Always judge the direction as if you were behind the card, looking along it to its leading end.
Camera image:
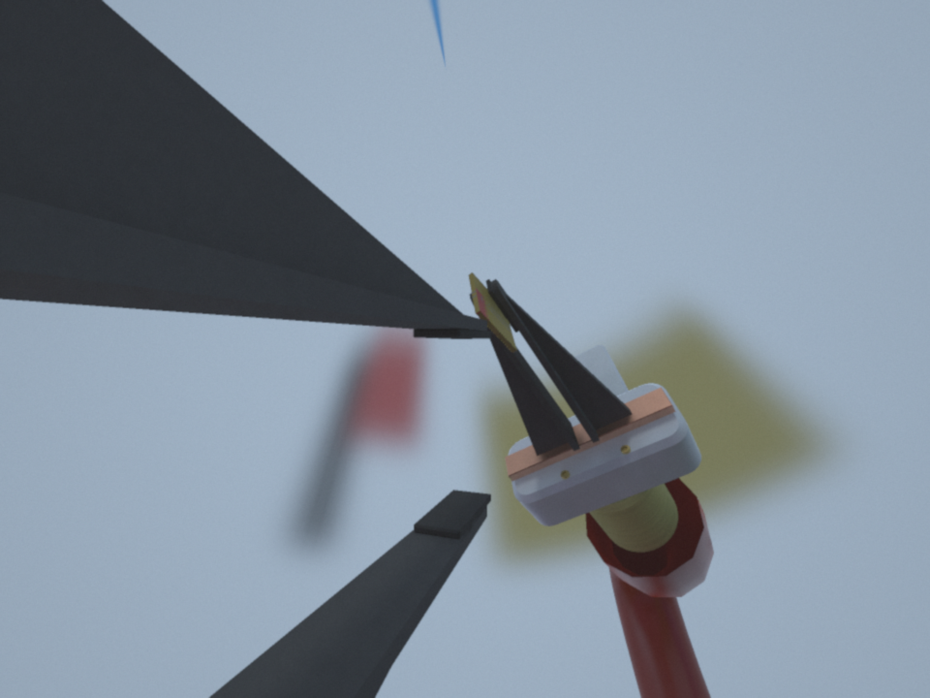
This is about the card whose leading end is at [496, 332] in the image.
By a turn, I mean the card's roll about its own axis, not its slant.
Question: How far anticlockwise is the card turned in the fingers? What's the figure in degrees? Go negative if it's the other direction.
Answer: -7
